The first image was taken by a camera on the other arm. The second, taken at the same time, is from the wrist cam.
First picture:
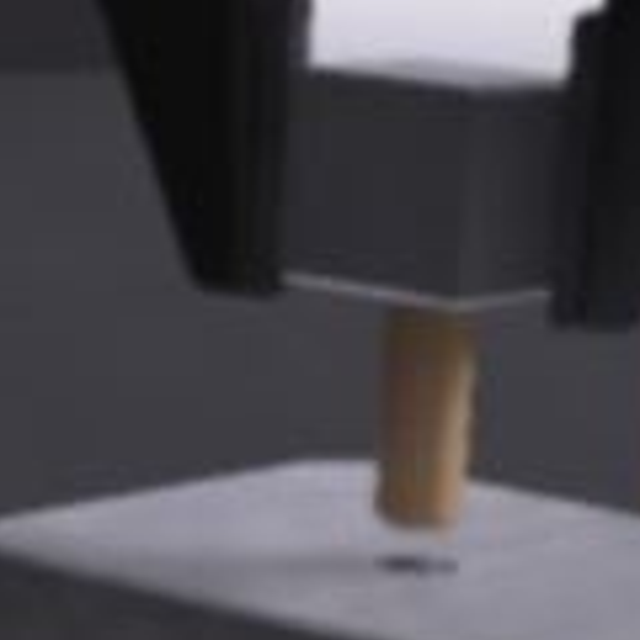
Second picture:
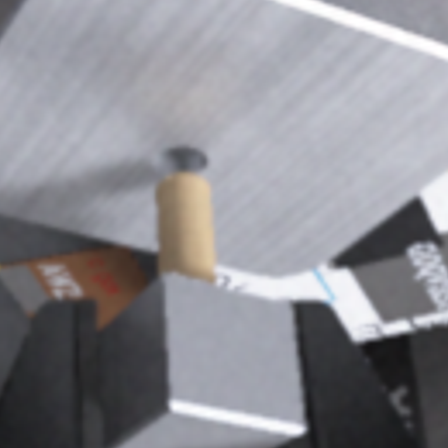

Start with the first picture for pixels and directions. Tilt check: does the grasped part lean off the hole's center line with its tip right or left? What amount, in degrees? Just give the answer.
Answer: 0°
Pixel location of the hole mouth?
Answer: (413, 564)
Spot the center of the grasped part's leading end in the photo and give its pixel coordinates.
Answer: (416, 525)
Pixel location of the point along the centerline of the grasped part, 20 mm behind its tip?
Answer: (435, 236)
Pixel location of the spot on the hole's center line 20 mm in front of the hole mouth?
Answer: (433, 276)
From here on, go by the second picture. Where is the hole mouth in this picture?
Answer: (180, 162)
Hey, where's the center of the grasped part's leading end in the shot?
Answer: (182, 182)
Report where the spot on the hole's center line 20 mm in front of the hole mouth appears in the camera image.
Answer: (191, 321)
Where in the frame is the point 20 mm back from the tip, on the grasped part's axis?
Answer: (192, 344)
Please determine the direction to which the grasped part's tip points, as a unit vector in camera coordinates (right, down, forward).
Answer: [0.01, -0.87, 0.49]
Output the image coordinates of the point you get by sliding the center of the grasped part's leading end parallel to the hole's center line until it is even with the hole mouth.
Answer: (180, 162)
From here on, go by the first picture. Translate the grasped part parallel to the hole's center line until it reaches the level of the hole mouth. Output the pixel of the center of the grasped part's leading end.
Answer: (414, 564)
